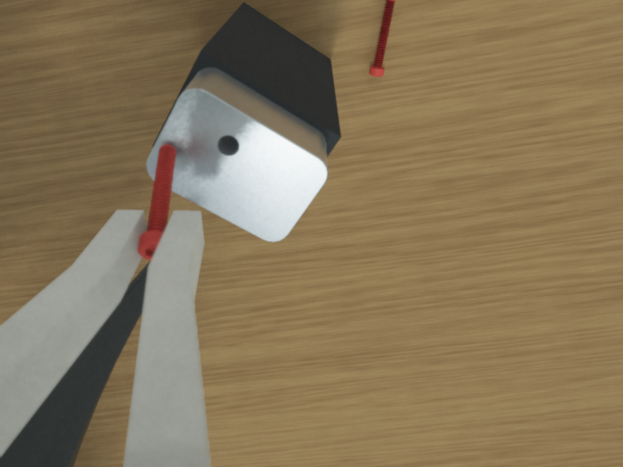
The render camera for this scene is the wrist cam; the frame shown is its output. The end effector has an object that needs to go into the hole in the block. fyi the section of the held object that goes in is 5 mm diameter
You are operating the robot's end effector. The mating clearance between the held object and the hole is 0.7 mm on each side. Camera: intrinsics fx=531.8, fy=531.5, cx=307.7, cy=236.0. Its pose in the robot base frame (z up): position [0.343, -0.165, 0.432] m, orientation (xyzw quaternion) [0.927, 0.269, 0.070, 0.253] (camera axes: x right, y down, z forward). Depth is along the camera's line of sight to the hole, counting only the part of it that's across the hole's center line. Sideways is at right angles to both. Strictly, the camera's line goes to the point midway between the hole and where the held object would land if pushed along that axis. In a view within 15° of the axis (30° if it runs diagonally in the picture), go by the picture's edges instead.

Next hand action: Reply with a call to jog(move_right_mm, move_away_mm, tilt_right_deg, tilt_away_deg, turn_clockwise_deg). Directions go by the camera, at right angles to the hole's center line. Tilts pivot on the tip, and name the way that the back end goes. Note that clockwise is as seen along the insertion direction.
jog(14.6, -10.0, -14, -15, 0)
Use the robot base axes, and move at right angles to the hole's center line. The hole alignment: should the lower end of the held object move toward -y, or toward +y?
+y
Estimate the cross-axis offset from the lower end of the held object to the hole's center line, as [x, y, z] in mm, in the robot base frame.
[14.3, 10.4, 0.0]
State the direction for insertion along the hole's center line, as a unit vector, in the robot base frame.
[0.00, 0.00, -1.00]
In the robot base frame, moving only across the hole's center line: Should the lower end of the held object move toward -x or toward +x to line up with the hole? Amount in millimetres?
14 mm +x
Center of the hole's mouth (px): [228, 145]
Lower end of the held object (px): [167, 150]
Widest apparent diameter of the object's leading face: 17 px
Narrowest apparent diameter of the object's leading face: 12 px
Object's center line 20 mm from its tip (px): [160, 200]
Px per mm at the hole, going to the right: 3.5
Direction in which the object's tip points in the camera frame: [-0.07, -0.77, 0.63]
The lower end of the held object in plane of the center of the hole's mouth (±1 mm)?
Yes
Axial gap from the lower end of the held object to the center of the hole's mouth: 1 mm
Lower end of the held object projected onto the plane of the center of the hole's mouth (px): [168, 149]
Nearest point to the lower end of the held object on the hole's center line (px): [228, 146]
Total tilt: 21 degrees
